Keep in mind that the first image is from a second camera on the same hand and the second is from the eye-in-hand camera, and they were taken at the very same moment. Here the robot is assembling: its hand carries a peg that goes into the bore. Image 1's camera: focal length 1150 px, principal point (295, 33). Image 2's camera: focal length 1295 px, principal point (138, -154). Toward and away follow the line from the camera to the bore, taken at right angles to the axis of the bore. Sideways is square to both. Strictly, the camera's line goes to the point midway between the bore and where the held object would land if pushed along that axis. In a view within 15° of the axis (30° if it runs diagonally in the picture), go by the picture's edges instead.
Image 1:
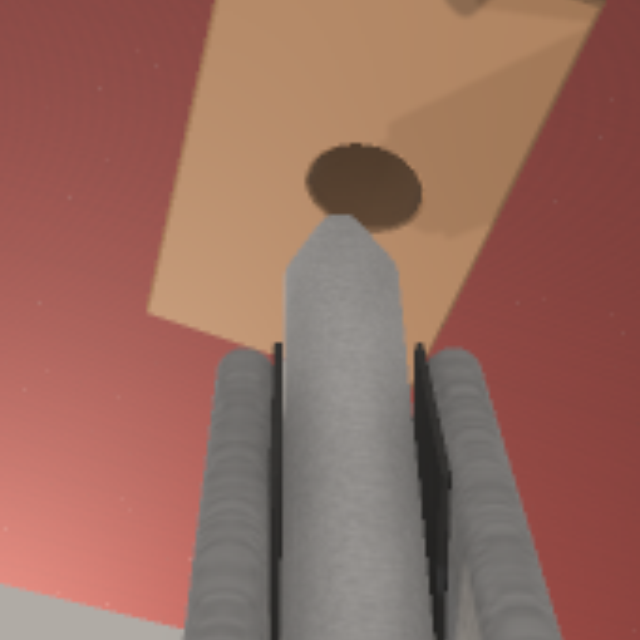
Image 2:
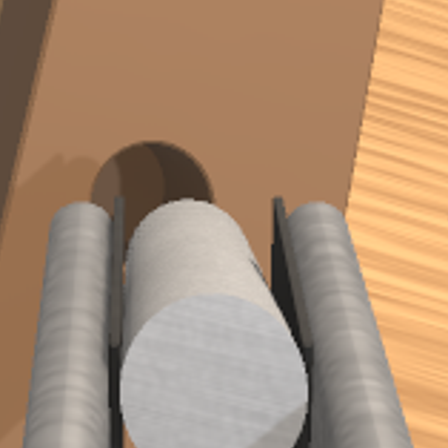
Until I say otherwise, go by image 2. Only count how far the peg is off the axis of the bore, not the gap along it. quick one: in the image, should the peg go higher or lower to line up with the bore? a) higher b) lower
a
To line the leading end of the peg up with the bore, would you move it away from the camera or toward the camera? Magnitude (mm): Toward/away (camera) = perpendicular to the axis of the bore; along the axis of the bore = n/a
Toward, 2.7 mm
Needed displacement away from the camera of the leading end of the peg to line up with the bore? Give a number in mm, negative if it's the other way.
-2.7
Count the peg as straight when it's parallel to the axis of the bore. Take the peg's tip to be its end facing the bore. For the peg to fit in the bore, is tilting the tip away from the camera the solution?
No
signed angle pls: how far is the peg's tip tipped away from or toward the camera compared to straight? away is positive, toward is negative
+11°
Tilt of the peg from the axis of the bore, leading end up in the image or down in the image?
Up
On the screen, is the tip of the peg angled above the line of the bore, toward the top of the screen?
Yes
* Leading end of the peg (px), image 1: (339, 230)
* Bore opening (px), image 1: (364, 189)
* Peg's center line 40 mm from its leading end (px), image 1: (353, 548)
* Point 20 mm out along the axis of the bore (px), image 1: (333, 311)
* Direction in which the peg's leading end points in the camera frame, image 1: [0.00, -0.58, 0.82]
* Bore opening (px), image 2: (151, 208)
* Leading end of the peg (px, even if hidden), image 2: (185, 250)
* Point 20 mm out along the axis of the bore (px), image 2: (197, 230)
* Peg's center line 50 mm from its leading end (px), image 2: (211, 379)
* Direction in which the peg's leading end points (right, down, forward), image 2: [0.00, 0.13, 0.99]
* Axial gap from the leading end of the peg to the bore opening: 10.7 mm
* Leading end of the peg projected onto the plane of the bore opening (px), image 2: (162, 237)
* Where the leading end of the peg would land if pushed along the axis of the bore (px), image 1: (355, 168)
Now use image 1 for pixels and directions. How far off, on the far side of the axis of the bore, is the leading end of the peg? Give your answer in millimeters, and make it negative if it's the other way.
-3.1
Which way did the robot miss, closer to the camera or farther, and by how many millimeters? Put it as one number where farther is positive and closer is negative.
-3.1 mm
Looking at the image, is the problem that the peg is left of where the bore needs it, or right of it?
It's left of it.
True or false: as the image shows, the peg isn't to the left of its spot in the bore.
False
